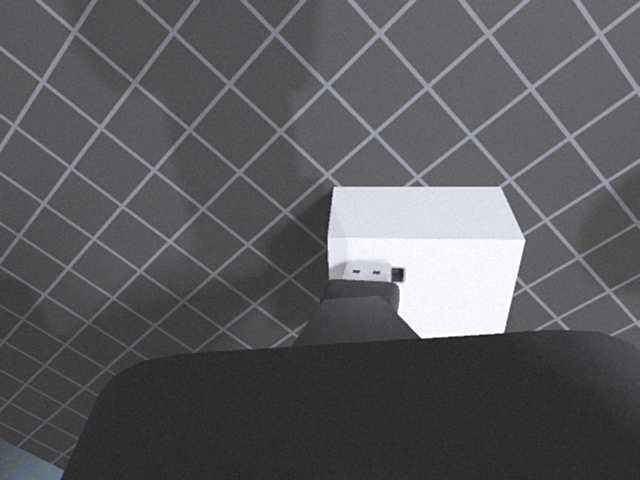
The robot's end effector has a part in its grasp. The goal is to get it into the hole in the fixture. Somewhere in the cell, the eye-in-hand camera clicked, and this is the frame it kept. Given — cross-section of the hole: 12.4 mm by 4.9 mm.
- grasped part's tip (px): [369, 269]
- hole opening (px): [381, 274]
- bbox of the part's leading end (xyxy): [347, 260, 391, 277]
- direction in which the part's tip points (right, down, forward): [0.22, -0.43, 0.87]
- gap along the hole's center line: 2 mm
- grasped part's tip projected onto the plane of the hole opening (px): [369, 263]
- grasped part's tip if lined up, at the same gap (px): [381, 280]
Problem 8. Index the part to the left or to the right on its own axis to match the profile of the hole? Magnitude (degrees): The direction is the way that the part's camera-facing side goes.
right, 3 degrees
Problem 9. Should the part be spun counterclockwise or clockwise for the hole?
Clockwise
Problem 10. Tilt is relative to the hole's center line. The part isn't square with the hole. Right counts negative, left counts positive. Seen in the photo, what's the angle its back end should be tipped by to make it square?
-7°
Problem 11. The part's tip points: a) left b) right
b
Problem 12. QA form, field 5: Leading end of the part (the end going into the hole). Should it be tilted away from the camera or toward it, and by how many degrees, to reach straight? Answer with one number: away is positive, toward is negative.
-9°
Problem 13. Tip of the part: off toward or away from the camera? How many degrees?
Away, 9°
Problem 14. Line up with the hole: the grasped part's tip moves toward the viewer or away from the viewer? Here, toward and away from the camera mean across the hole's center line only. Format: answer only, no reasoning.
away
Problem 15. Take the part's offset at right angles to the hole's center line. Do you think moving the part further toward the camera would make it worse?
Yes
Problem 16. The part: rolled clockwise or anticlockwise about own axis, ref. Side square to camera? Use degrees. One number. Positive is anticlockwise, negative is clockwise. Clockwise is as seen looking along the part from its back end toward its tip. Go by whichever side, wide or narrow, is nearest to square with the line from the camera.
15
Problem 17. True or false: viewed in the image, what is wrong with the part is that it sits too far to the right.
False
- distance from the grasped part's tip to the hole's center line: 5 mm
